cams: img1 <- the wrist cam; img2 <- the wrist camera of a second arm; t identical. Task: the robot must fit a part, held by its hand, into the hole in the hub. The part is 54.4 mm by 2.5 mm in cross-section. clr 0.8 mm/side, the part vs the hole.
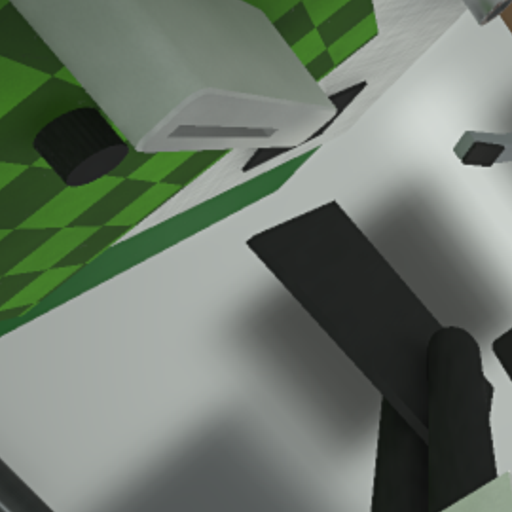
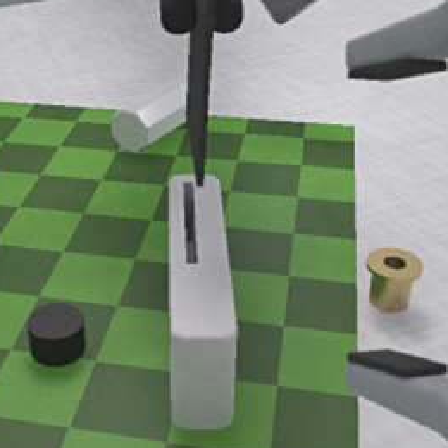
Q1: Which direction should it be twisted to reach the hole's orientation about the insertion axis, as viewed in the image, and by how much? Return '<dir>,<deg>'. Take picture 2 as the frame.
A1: clockwise,2.5

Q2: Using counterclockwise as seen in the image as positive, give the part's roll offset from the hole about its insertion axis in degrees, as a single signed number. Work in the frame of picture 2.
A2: 2.5

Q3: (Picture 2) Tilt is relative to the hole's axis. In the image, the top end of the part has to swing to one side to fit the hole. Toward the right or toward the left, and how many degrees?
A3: Toward the left, 2.2°

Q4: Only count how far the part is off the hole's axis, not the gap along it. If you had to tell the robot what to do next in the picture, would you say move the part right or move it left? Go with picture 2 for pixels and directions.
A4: I'd say move it left.

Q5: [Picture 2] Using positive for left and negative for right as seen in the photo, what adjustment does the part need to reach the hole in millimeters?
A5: +1.3 mm

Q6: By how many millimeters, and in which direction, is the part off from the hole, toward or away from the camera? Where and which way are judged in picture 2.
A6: 6.7 mm away from the camera
